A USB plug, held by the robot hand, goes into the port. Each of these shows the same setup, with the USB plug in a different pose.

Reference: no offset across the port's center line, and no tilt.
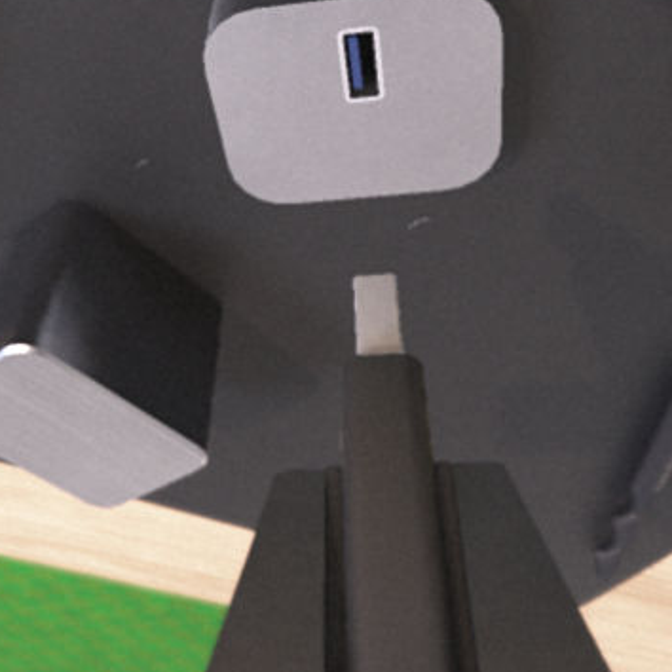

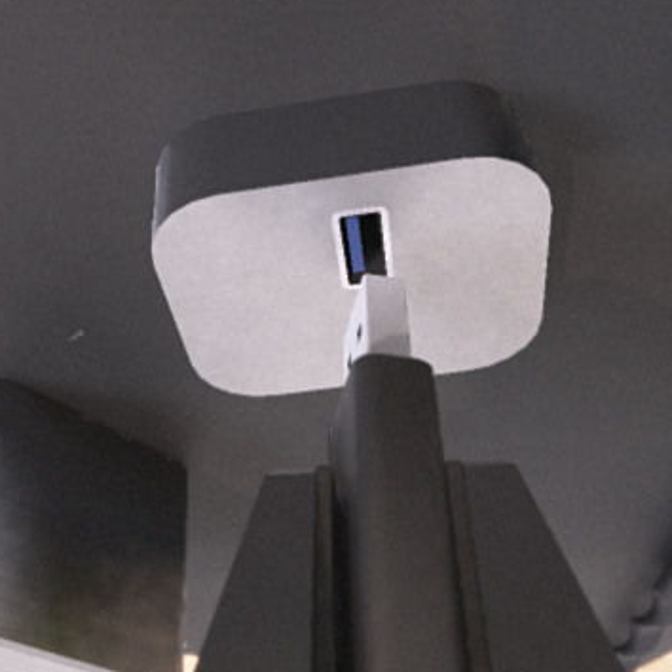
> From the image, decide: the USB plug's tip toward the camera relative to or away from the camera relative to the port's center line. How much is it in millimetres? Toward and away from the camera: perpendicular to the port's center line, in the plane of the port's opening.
away, 2.4 mm
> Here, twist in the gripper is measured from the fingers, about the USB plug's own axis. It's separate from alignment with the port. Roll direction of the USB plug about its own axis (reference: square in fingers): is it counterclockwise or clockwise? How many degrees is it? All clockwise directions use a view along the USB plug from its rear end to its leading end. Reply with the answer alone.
clockwise, 16.8°
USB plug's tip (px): (372, 310)
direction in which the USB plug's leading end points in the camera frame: [0.05, -0.64, 0.77]
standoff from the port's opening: 7.1 mm

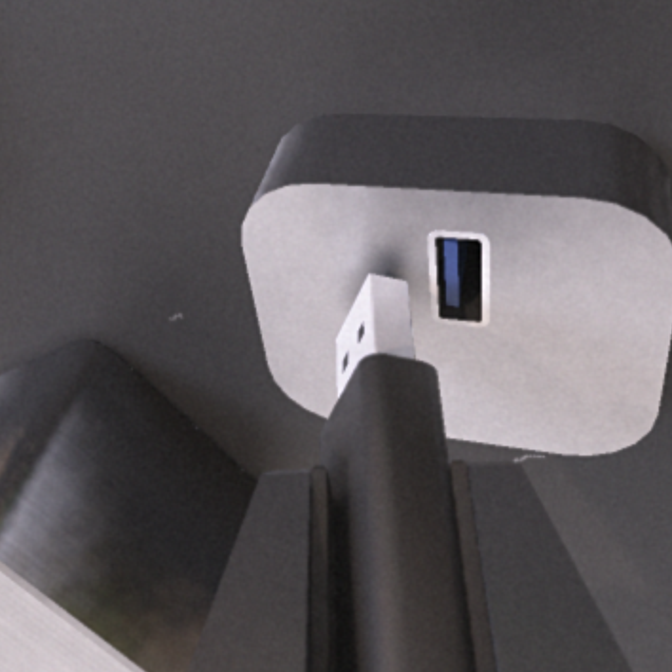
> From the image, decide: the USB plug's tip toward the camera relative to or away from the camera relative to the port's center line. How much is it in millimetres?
away, 5.6 mm
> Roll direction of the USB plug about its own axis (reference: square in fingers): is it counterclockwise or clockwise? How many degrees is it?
clockwise, 23.7°
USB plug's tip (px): (370, 310)
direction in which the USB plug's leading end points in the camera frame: [0.05, -0.64, 0.77]
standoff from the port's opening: 2.1 mm

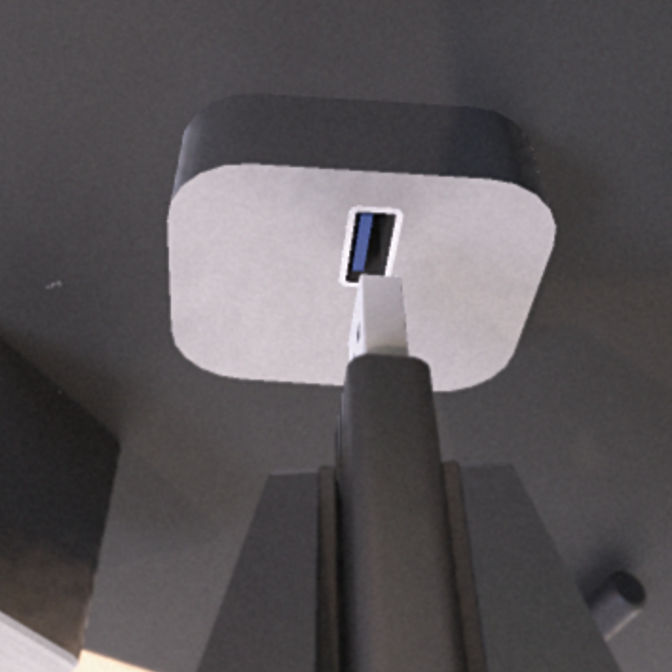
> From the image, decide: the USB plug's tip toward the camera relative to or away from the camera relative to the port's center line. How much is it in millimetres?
0.0 mm
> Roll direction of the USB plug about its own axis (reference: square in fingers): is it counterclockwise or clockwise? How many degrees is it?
clockwise, 11.8°
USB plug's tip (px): (373, 310)
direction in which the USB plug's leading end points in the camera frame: [0.05, -0.64, 0.77]
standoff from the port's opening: 9.6 mm
